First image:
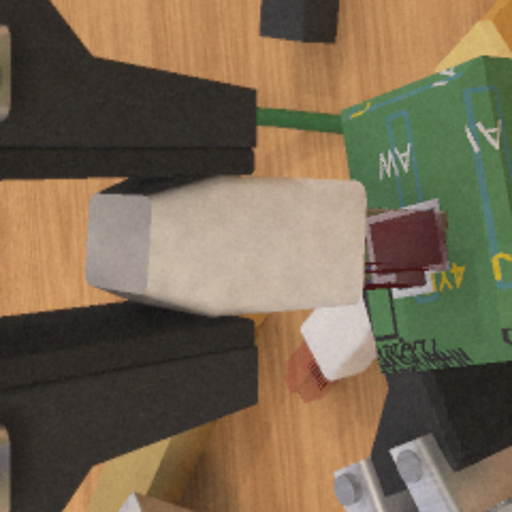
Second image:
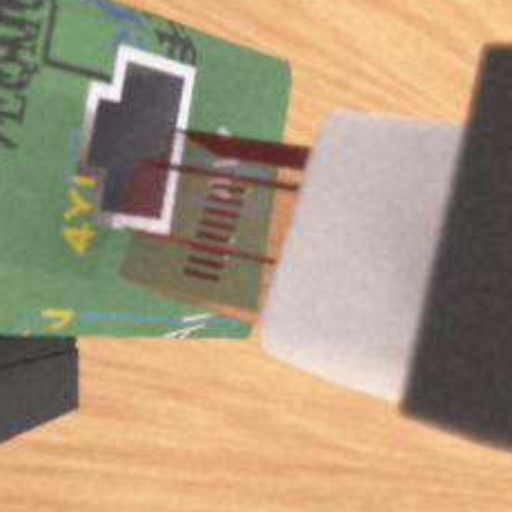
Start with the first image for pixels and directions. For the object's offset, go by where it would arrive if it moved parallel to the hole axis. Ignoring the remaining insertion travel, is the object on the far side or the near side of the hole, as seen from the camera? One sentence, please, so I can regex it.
It is on the near side.

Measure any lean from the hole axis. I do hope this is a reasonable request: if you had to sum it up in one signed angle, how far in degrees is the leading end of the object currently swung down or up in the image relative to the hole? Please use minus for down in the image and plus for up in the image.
-3.1°

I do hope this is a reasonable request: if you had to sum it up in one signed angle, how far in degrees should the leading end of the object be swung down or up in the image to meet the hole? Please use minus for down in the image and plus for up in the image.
+3.1°

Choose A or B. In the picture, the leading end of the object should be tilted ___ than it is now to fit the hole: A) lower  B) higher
B

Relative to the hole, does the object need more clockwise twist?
No.

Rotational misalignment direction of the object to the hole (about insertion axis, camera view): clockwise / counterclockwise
clockwise

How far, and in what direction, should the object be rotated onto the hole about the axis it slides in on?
12.7 degrees counterclockwise
